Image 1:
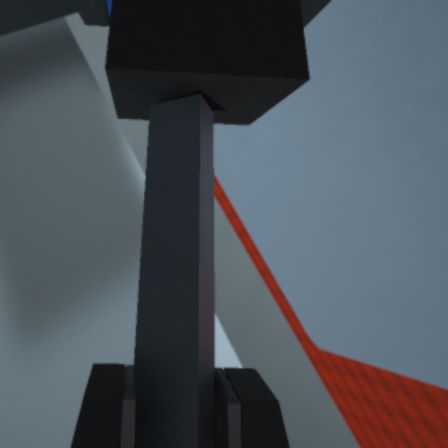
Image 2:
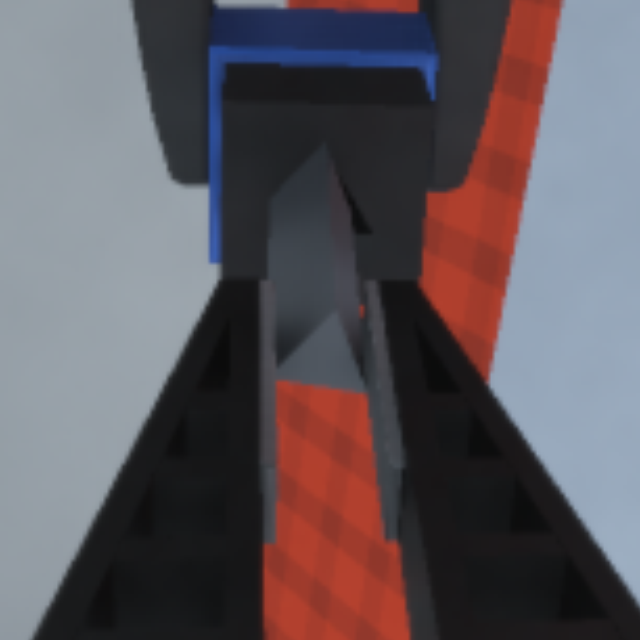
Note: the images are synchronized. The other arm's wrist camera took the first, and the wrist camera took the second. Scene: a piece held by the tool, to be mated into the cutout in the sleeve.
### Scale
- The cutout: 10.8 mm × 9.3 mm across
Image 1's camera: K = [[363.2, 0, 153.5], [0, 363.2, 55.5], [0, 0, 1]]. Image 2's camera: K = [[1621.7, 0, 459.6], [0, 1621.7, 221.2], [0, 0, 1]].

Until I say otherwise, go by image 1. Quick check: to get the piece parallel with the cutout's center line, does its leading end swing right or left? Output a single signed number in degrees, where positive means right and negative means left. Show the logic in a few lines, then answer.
Leading end at (187, 104)
30 mm back along its center line: (180, 413)
If it were straight, that would be at (184, 414)
The difference has a component of 3.9 px left
At about 10.69 px/mm, that's 3.9 / 10.69 = 0.4 mm
Its back end leans asin(0.4 / 30) = 1° that way, so its leading end points right
Answer: -1
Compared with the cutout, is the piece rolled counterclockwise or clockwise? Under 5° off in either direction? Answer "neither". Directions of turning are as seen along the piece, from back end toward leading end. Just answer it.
Clockwise
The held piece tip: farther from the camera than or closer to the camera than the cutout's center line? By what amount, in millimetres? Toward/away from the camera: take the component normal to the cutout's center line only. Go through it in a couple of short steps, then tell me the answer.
Image 1: leading end at (187, 104), cutout at (193, 103)
Image 2: leading end at (315, 185), cutout at (324, 206)
Let g be the gap along the axis, d the offset away from image 1's camera, and s the offset to the right in image 1
s ≈ -0.7 mm
In image 1 it looks 0.2 mm out along the axis: 0.96 g + 0.27 d = 0.2
In image 2 it looks -2.3 mm out along the axis: 0.43 g + 0.9 d - 0.01 s = -2.3
Solving: g = 1.1 mm, d = -3.1 mm
Answer: 3.1 mm closer
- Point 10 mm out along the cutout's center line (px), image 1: (192, 181)
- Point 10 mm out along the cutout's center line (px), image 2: (327, 249)
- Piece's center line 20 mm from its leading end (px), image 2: (319, 274)
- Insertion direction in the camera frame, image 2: [-0.11, -0.44, 0.89]
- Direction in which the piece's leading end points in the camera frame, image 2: [-0.10, -0.43, 0.90]
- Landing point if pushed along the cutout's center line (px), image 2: (315, 181)
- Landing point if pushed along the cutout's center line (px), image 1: (187, 96)
